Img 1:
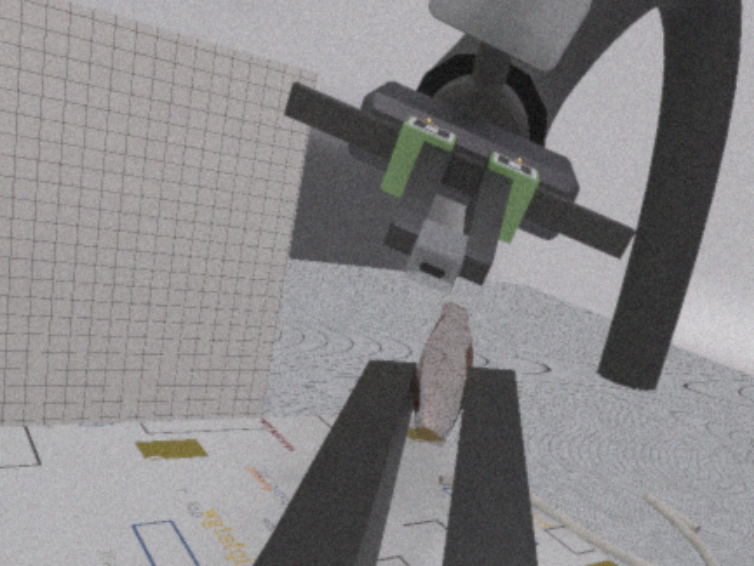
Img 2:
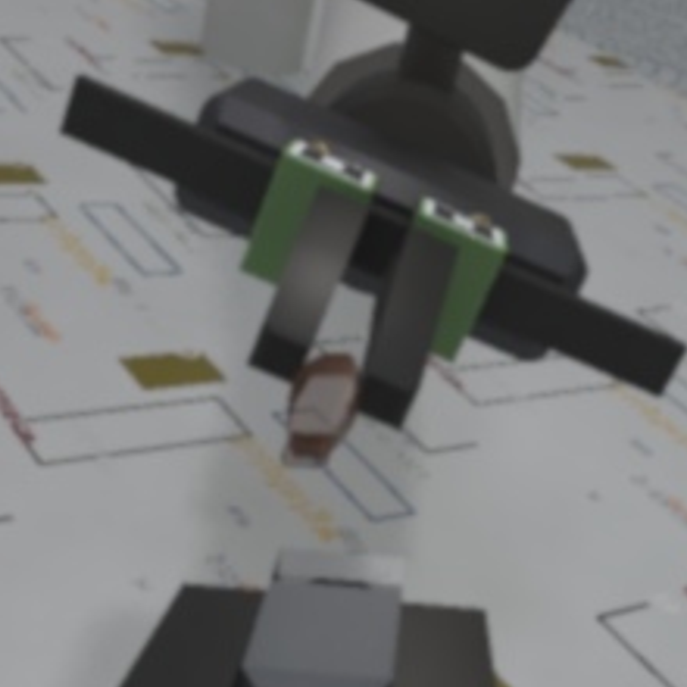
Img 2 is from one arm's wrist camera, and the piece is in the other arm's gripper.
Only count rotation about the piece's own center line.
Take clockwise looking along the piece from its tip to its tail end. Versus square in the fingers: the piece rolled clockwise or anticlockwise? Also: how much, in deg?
21° anticlockwise

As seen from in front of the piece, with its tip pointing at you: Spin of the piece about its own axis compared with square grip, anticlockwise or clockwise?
anticlockwise

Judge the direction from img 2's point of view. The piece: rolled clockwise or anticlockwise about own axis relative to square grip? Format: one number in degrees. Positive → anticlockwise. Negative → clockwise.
21

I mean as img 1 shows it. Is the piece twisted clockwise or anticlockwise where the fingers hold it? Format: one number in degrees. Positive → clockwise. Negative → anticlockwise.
21
